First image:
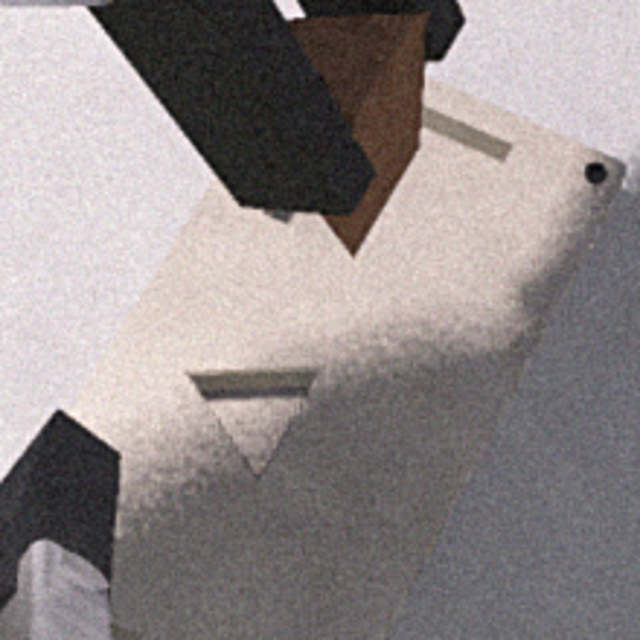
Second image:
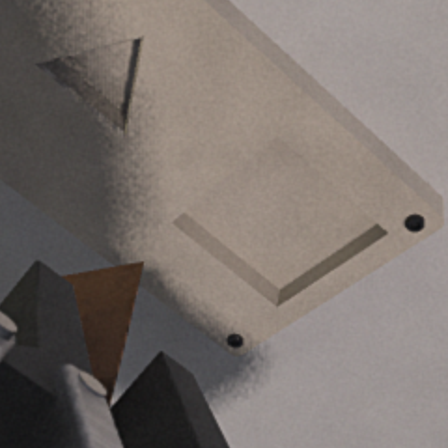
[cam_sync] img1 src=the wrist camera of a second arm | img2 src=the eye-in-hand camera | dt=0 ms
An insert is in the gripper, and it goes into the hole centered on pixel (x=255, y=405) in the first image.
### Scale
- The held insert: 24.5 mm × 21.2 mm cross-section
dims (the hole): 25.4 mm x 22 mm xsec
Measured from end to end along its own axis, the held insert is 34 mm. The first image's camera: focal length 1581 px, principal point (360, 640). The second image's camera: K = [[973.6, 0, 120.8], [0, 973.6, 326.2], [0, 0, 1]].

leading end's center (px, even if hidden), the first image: (349, 190)
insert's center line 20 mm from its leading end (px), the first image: (349, 111)
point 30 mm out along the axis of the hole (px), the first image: (248, 328)
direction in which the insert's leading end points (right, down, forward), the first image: [-0.01, 0.34, 0.94]
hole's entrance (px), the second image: (101, 80)
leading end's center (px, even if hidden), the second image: (102, 292)
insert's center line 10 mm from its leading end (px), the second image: (93, 325)
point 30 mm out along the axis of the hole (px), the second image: (68, 154)
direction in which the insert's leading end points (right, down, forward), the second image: [0.18, -0.69, 0.70]
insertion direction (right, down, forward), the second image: [0.22, -0.69, 0.69]
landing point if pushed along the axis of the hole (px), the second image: (148, 159)
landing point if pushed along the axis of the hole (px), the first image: (345, 334)
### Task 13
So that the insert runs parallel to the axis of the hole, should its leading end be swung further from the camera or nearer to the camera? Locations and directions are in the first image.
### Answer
further
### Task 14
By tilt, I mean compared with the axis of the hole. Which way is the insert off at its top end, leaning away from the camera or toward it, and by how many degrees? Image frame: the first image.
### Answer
Away from the camera, 2°
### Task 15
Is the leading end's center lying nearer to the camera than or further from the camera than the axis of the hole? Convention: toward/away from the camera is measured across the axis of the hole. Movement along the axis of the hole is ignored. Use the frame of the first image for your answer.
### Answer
further
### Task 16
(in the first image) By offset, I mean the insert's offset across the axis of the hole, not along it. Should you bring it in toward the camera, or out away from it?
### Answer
In toward the camera
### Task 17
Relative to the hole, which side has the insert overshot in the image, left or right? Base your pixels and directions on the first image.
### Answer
Right
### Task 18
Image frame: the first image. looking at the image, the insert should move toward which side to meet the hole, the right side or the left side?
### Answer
the left side
